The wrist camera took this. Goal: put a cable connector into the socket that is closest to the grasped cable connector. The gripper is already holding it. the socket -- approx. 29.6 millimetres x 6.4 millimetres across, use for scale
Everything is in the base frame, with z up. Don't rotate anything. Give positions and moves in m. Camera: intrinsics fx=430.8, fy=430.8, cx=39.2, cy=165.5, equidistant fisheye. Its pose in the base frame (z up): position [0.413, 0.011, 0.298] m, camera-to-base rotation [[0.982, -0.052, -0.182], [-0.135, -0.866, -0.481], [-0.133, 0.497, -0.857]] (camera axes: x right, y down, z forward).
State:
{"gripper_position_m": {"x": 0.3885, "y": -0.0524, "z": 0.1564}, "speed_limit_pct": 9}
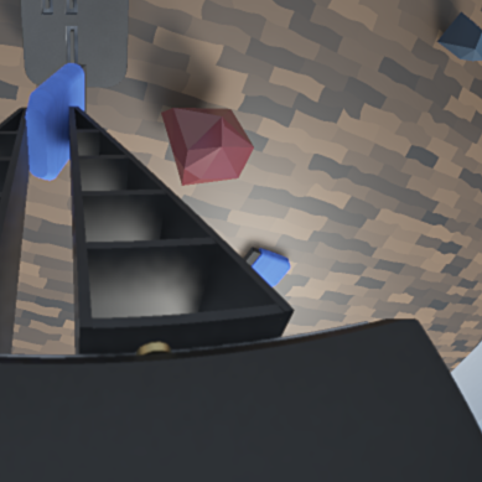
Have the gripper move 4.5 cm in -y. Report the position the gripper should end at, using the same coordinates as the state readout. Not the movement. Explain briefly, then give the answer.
Now at {"x": 0.3885, "y": -0.0524, "z": 0.1564}
Move by {"x": 0.0000, "y": -0.0450, "z": 0.0000}
x: 0.3885 + 0.0000 = 0.3885
y: -0.0524 - 0.0450 = -0.0974
z: 0.1564 + 0.0000 = 0.1564
Answer: {"x": 0.3885, "y": -0.0974, "z": 0.1564}
